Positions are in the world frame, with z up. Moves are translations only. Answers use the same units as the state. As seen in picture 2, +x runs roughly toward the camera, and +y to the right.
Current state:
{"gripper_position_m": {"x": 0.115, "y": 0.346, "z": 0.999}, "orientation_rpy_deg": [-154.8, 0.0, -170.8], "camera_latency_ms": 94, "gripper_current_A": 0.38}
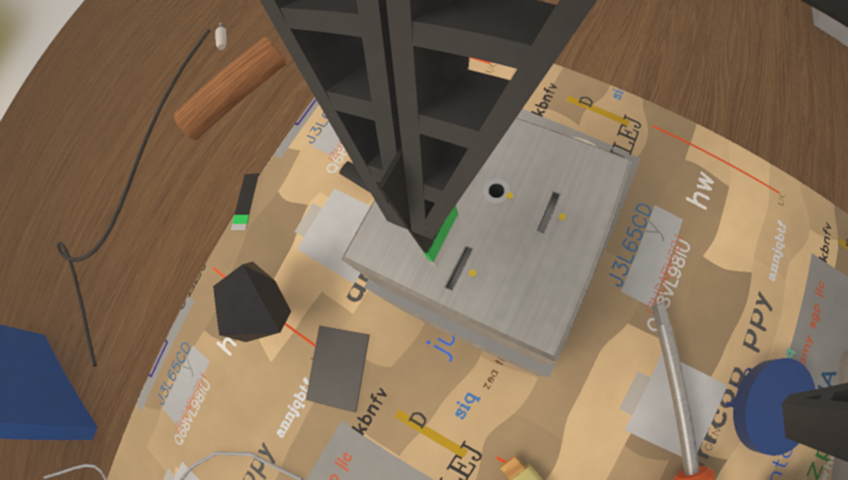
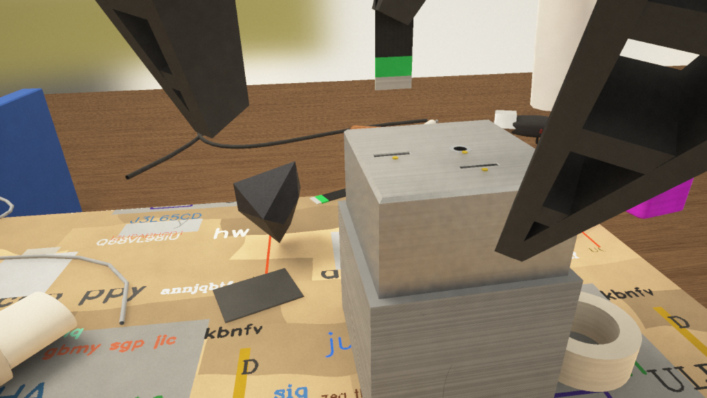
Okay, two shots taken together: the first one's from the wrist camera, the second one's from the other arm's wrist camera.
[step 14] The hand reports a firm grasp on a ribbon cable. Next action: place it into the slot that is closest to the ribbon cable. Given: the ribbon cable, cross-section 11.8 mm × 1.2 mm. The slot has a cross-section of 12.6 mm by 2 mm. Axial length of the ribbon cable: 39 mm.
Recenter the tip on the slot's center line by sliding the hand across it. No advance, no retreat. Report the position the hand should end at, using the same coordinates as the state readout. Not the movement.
{"x": 0.115, "y": 0.346, "z": 0.999}

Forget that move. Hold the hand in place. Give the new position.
{"x": 0.115, "y": 0.346, "z": 0.999}
